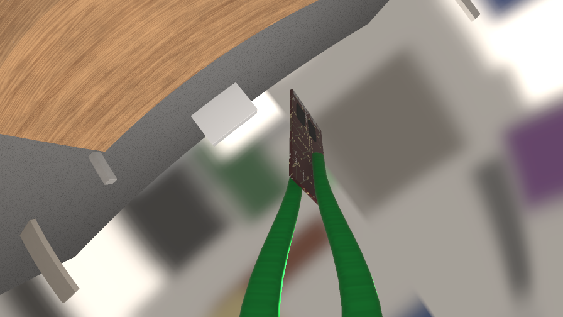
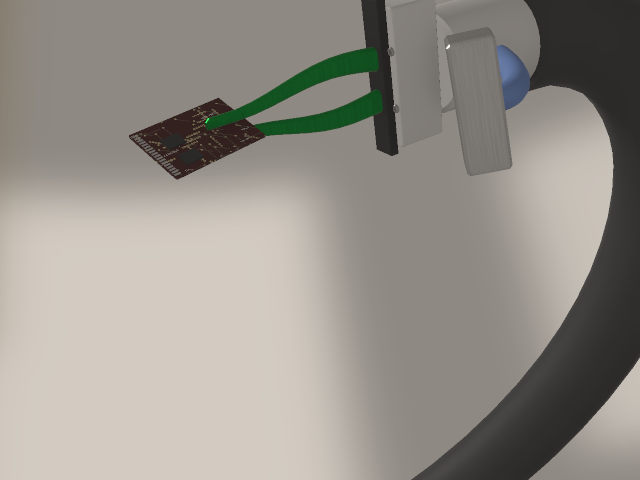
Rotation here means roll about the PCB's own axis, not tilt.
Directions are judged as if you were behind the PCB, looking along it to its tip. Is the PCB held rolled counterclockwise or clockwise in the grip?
counterclockwise
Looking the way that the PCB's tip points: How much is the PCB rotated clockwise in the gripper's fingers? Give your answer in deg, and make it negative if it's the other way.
-25
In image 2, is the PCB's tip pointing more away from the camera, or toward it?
toward
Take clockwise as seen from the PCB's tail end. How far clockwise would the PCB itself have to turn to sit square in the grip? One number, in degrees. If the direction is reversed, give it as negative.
25
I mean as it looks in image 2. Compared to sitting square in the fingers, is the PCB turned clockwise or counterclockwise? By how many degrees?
clockwise, 25°
